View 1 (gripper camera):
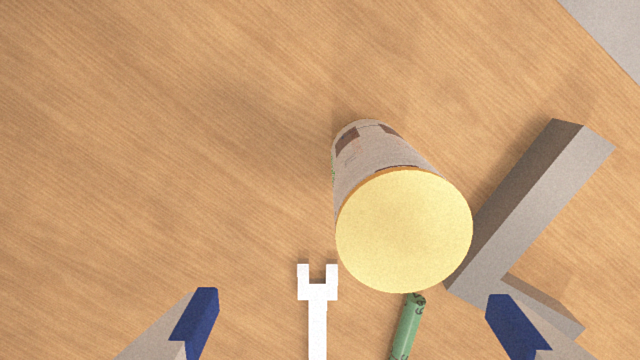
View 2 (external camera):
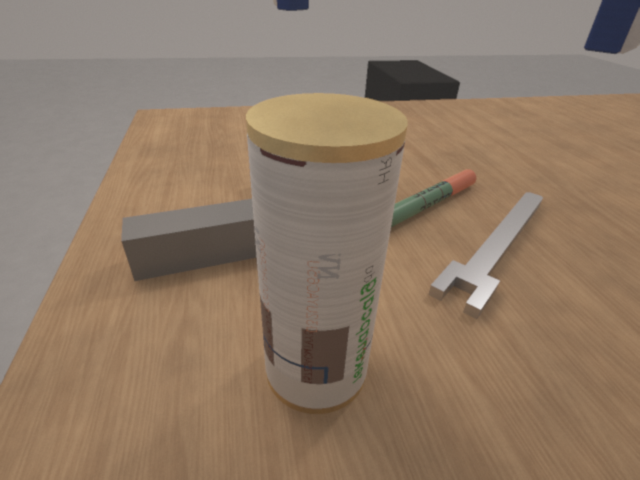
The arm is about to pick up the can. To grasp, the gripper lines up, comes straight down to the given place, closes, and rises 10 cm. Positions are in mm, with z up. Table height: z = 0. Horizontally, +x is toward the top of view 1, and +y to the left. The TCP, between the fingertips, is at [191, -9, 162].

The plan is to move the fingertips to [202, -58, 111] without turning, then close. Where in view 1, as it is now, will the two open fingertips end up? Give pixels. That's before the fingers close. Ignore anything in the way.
[358, 207] and [551, 211]

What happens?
A finger hits the can on the way in.
